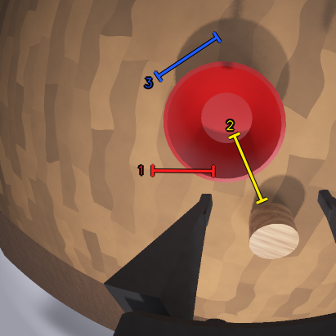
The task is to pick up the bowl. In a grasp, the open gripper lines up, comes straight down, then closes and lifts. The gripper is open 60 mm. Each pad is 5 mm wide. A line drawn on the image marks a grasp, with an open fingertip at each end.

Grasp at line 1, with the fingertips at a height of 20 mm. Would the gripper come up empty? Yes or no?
Yes
